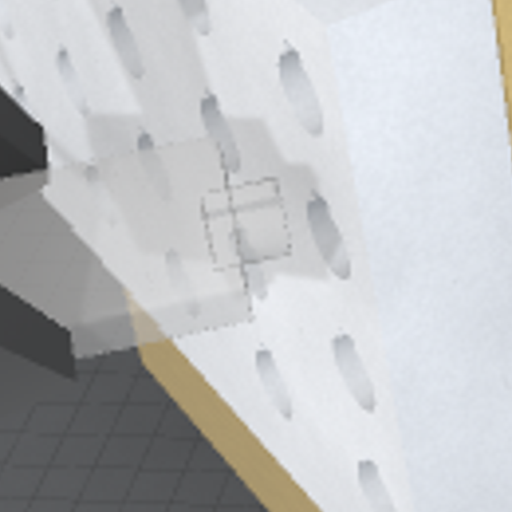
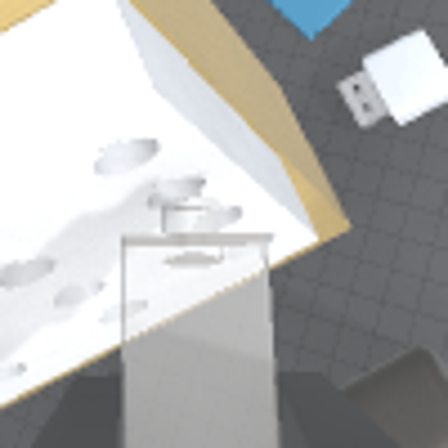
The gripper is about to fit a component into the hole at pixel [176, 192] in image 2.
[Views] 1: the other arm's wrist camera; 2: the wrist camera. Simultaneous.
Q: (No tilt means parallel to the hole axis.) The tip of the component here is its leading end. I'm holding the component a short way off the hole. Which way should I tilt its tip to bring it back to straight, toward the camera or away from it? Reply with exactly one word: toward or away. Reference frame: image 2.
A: away

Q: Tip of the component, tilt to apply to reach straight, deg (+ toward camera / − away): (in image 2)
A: -5°

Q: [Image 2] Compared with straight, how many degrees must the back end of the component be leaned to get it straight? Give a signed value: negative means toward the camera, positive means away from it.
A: -5°

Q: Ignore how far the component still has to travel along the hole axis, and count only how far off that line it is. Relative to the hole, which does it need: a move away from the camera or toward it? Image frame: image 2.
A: away

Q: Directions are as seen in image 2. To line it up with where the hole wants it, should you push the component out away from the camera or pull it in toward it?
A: Push out

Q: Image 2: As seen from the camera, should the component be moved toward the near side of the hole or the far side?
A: far

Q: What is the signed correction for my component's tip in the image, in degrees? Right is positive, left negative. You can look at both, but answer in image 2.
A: -21°

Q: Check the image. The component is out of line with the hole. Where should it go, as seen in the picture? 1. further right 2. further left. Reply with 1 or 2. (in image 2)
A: 2

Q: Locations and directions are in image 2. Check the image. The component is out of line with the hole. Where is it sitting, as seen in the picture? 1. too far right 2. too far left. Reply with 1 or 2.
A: 1
